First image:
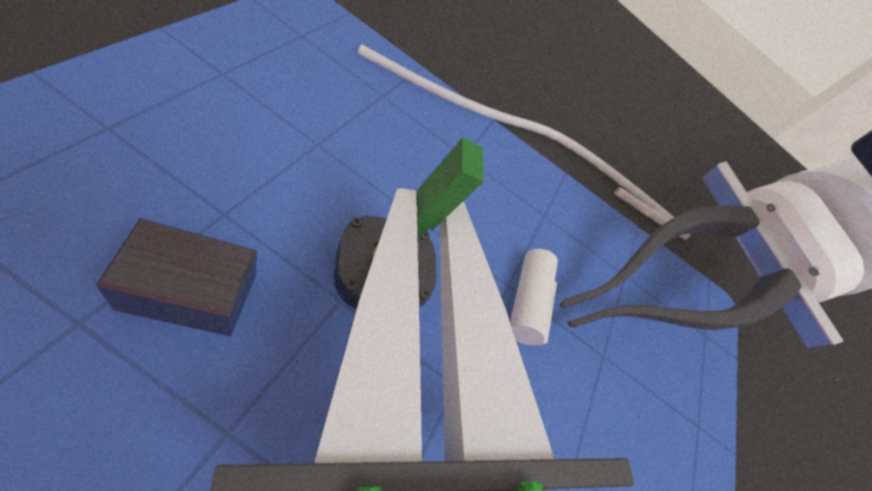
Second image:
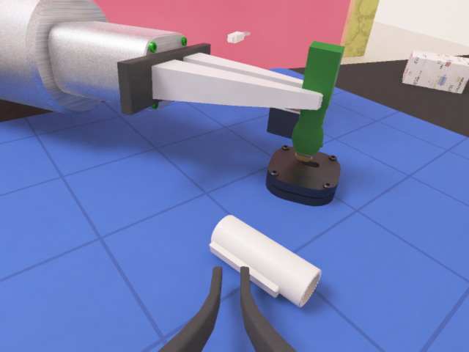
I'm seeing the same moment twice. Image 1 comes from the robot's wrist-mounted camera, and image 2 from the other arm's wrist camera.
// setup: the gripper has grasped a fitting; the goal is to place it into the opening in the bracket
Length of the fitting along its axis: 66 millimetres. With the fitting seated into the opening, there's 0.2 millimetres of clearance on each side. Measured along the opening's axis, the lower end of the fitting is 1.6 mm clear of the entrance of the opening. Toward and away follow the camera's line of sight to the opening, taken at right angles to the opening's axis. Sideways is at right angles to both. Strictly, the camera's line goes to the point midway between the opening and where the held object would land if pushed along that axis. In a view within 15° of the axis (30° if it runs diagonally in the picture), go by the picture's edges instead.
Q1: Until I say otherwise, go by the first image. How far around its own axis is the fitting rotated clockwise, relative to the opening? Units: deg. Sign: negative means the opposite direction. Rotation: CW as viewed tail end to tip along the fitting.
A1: 6
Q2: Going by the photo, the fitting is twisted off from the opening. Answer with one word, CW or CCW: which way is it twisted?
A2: CW
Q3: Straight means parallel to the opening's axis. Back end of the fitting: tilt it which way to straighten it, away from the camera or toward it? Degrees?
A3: Toward the camera, 4°
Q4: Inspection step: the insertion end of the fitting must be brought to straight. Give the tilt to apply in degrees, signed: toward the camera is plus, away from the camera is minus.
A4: -4°
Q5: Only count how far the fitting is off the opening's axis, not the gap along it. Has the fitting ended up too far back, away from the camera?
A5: No
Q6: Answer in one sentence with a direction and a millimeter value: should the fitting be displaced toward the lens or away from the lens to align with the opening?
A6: It should be displaced 5.2 mm away from the lens.
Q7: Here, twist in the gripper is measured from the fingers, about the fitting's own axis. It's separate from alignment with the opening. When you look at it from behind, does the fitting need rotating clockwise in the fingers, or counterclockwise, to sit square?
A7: counterclockwise
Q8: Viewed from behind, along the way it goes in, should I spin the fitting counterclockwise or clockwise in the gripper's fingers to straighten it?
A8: counterclockwise
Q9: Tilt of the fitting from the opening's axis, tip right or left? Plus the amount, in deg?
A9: Left, 9°
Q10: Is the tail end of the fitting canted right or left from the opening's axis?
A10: Right
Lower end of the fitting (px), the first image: (377, 259)
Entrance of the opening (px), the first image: (380, 250)
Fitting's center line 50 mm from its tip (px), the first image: (443, 189)
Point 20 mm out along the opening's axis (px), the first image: (394, 225)
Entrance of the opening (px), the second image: (310, 163)
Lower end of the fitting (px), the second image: (303, 158)
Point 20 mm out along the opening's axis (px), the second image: (317, 133)
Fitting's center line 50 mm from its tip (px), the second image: (319, 79)
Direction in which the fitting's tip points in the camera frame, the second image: [-0.01, 0.71, 0.71]
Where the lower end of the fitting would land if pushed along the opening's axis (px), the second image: (302, 160)
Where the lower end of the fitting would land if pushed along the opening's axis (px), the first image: (376, 260)
